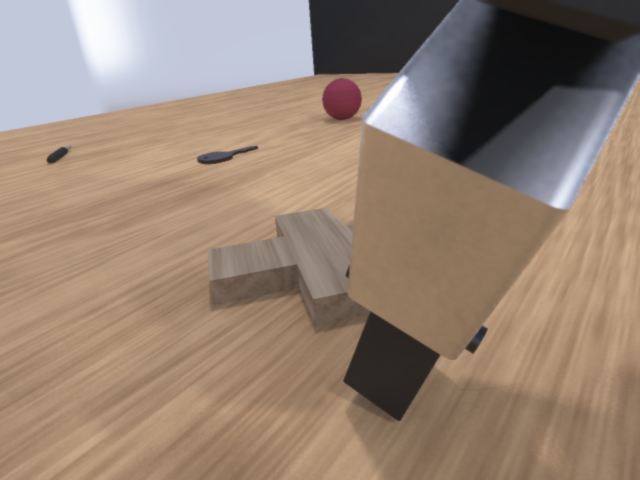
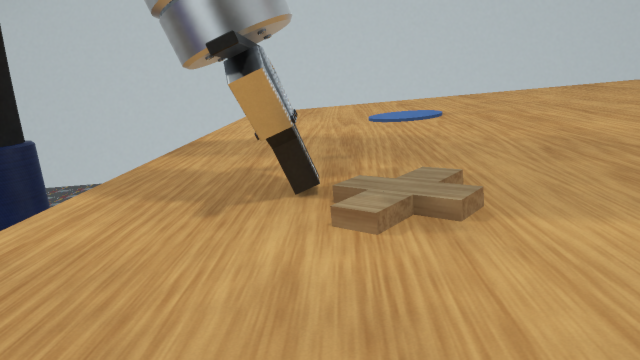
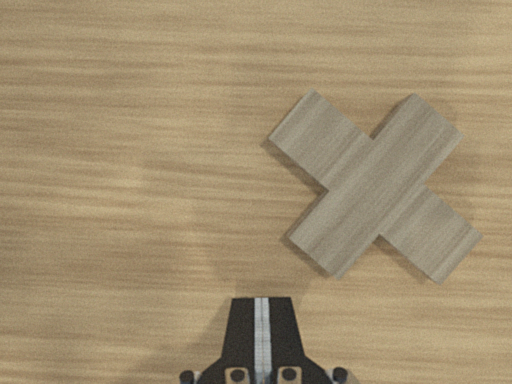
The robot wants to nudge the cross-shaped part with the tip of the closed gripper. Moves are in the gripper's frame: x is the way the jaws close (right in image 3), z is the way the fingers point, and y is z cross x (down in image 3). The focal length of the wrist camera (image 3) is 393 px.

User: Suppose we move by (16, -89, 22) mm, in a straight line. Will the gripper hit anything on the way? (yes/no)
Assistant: yes
